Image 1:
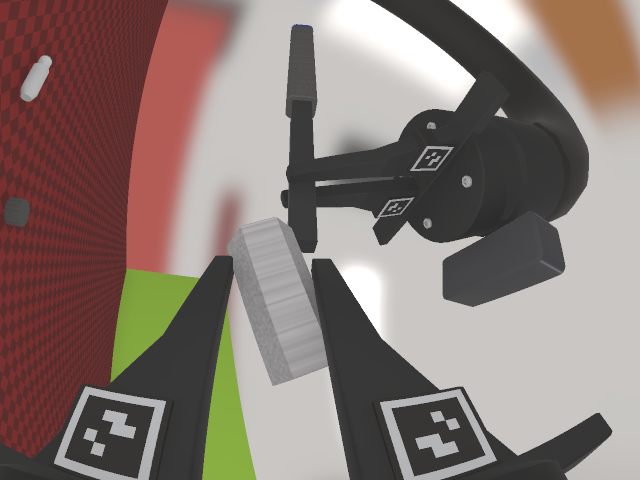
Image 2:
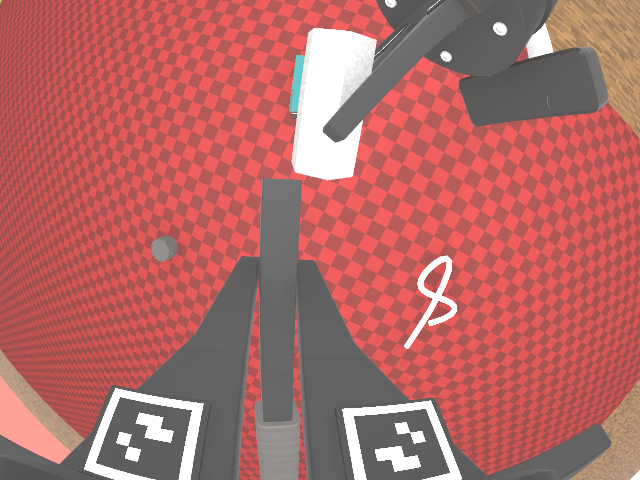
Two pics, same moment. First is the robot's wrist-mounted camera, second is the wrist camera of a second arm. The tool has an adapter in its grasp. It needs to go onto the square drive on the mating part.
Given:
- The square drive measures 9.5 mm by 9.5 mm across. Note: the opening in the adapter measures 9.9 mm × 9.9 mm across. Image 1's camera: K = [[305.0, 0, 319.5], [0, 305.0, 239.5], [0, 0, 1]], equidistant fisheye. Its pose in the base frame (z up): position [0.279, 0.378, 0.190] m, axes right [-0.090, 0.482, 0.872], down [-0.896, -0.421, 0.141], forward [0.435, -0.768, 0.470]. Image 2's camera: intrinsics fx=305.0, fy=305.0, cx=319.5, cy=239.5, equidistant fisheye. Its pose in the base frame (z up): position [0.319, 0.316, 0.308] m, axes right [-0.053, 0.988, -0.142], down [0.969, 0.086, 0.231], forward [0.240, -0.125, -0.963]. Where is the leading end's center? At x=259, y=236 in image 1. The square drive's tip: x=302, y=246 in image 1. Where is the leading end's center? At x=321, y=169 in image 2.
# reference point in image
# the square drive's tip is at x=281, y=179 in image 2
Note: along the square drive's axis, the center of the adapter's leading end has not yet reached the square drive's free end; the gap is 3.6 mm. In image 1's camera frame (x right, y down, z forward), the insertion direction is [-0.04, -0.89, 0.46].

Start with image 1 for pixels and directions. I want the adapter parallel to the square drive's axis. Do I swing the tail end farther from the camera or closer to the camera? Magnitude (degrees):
0°
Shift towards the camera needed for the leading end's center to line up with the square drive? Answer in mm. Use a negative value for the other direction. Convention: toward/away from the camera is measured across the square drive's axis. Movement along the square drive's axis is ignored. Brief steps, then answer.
Image 1: leading end at x=259, y=236, square drive at x=302, y=246
Image 2: leading end at x=321, y=169, square drive at x=281, y=179
Let g be the gap along the axis, d the offset away from image 1's camera, and s the offset to the right in image 1
s ≈ -13.5 mm
In image 1 it looks -3.2 mm out along the axis: 0.9 g + 0.44 d + 0.03 s = -3.2
In image 2 it looks 12.0 mm across the axis (right is positive): -0.99 d + 0.12 s = 12.0
Solving: g = 3.6 mm, d = -13.8 mm
Answer: -13.8
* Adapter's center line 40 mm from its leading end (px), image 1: x=309, y=370
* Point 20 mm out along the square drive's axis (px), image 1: x=303, y=304
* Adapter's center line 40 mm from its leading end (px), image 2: x=341, y=38
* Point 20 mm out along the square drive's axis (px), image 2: x=286, y=102
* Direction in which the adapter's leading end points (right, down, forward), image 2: [-0.14, 0.86, 0.49]
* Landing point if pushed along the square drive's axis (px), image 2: x=320, y=181
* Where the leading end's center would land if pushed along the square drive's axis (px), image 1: x=259, y=225
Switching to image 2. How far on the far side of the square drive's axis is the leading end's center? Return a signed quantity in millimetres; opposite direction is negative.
+15.8
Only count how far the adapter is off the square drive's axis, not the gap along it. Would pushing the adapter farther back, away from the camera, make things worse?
Yes
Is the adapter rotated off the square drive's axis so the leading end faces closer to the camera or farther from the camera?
Farther
